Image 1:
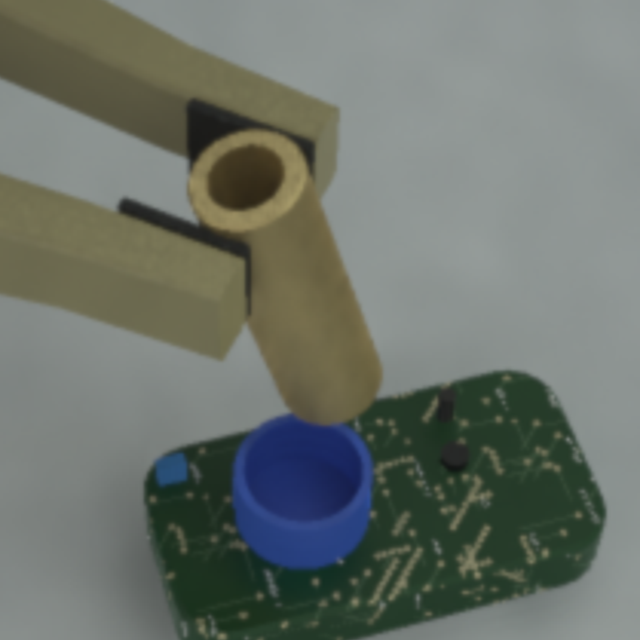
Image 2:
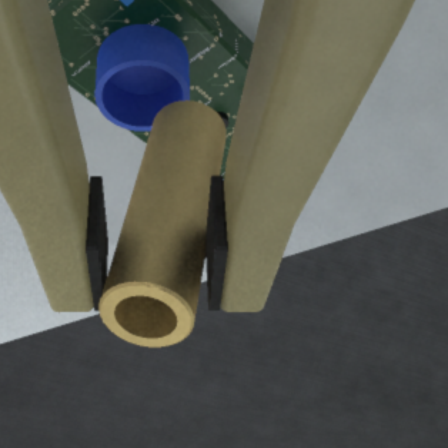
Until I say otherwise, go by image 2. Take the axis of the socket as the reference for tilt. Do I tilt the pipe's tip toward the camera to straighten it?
Yes.
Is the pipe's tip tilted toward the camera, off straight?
No.
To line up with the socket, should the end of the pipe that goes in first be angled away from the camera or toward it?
toward
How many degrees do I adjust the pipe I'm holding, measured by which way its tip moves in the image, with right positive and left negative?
-10°
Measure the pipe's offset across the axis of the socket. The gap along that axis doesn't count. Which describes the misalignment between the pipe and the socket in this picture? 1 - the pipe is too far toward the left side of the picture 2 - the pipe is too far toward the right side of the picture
2
